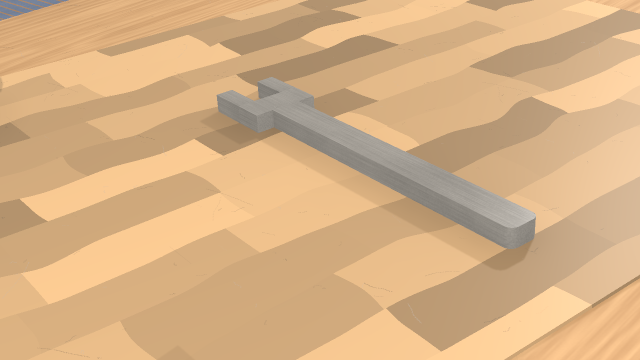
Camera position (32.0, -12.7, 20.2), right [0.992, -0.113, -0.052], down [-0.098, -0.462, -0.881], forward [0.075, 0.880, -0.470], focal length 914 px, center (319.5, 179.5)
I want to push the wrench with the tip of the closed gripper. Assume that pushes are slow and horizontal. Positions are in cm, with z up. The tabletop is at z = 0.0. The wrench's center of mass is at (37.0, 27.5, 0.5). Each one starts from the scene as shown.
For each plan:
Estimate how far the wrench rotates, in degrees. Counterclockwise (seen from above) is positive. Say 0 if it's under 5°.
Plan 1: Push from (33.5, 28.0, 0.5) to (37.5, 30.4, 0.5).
-20
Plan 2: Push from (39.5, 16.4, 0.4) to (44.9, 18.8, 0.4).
16
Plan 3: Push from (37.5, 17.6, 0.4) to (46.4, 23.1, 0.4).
32
